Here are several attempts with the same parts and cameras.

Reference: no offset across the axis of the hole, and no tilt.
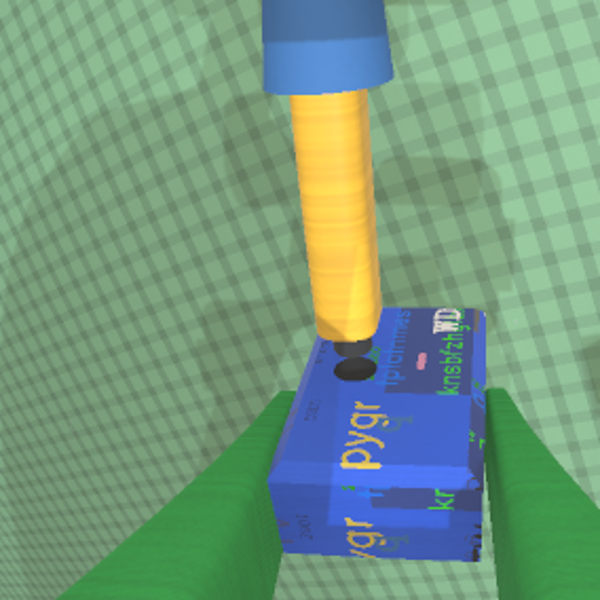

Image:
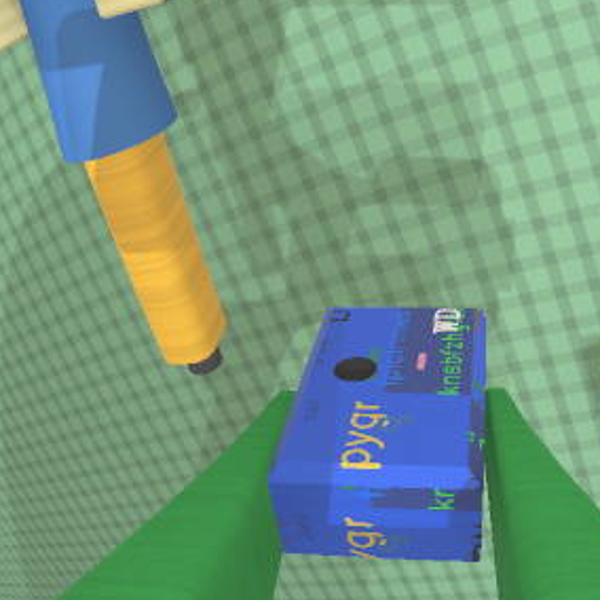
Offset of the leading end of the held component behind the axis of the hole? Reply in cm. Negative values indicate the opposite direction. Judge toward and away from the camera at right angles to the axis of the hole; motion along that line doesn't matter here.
0.8
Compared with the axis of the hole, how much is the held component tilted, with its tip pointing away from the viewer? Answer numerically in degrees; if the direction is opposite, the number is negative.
4
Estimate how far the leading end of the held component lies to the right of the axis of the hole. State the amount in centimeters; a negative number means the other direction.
-2.3

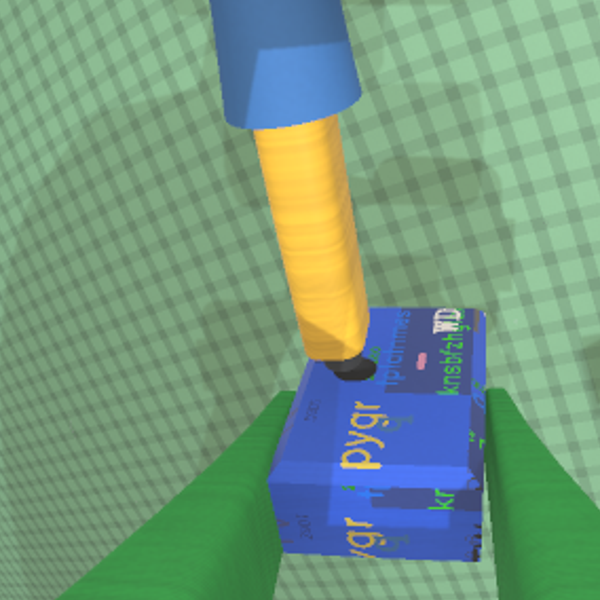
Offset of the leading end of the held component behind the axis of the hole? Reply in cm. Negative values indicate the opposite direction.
-0.2
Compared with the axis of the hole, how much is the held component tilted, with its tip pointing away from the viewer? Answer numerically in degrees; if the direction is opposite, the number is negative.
6
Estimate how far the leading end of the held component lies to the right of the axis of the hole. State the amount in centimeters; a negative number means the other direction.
-0.2

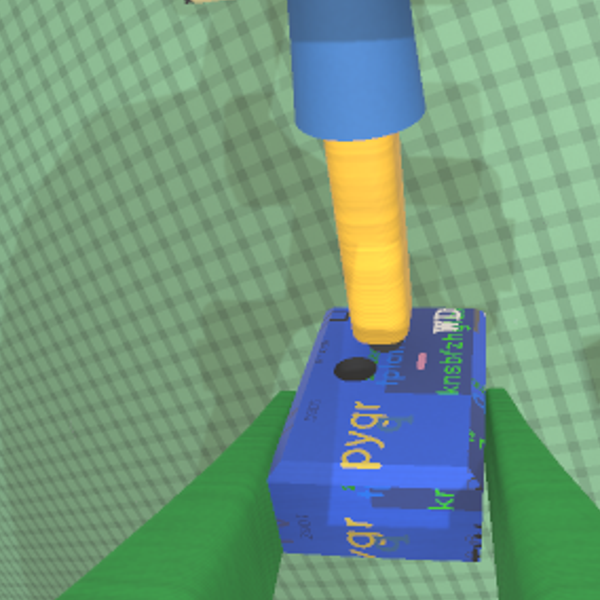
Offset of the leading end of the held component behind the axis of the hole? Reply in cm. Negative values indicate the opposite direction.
0.6
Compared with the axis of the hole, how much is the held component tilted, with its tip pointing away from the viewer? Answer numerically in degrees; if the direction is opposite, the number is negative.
11
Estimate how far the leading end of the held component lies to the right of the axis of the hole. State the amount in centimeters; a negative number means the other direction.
0.5

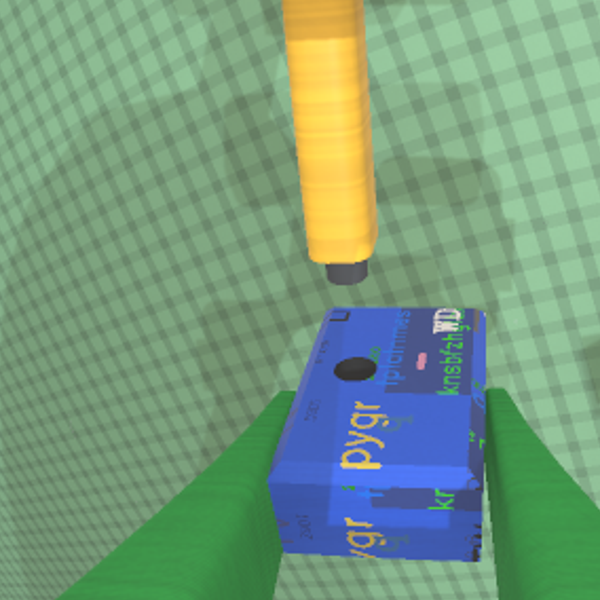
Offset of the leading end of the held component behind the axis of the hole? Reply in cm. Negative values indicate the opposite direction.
0.0
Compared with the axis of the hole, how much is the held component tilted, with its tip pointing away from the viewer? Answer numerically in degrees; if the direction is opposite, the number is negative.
0
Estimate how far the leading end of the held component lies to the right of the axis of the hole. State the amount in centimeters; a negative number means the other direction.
0.0

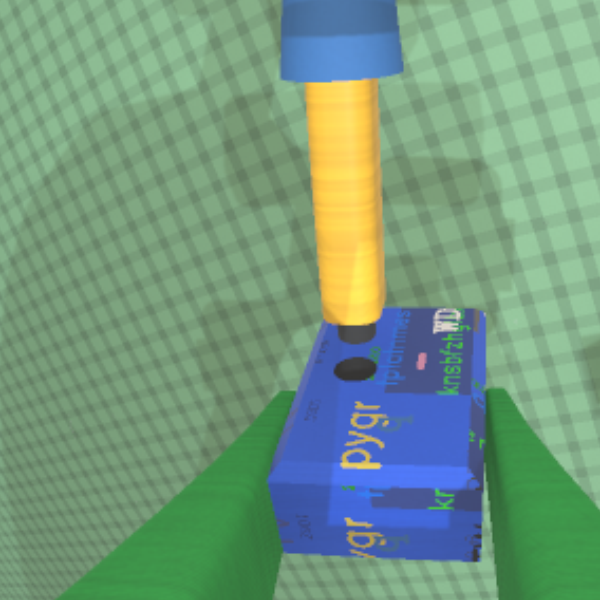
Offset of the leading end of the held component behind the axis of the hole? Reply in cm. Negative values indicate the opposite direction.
0.4
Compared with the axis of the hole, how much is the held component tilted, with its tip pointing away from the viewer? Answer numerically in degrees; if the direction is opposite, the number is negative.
-3
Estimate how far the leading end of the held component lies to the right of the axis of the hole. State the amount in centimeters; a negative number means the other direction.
0.1

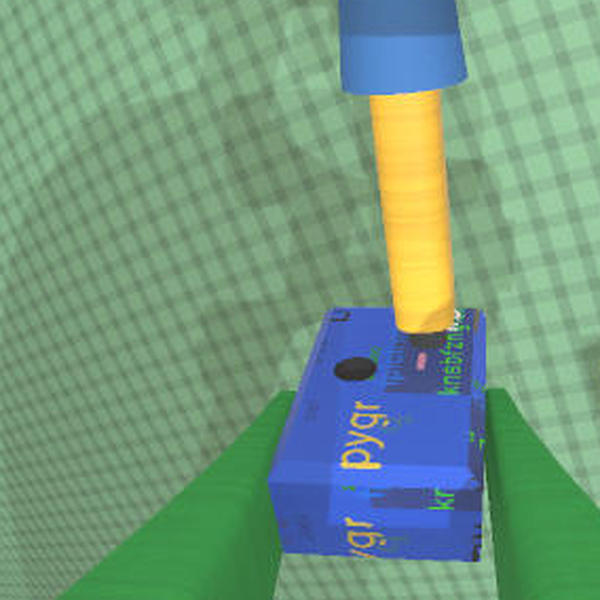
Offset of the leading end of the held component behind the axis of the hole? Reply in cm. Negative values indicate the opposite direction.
0.3
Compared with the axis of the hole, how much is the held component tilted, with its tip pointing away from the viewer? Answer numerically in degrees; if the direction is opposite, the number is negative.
0
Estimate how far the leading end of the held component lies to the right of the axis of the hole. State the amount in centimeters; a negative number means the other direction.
1.1

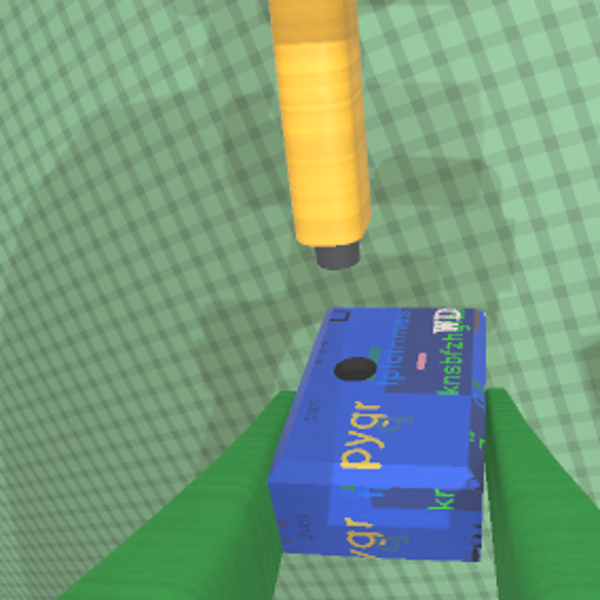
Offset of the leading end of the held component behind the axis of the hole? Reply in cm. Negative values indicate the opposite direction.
-0.4
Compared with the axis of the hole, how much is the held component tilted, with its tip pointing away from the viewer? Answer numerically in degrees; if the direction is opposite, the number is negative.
0
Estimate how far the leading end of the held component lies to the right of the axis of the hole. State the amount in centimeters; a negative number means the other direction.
-0.1
